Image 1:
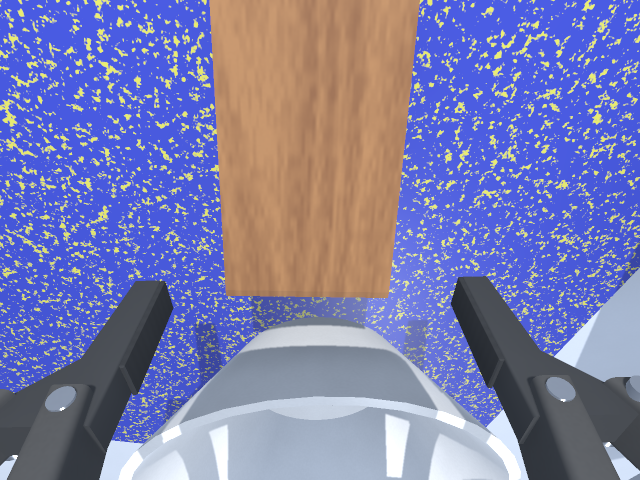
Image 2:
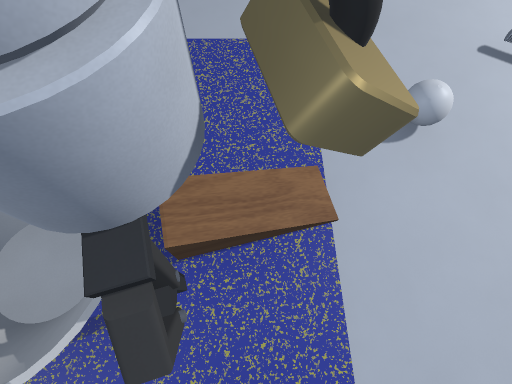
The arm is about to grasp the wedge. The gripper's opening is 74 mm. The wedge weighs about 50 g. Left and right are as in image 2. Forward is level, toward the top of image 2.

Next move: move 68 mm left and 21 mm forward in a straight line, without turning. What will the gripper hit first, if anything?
The bowl
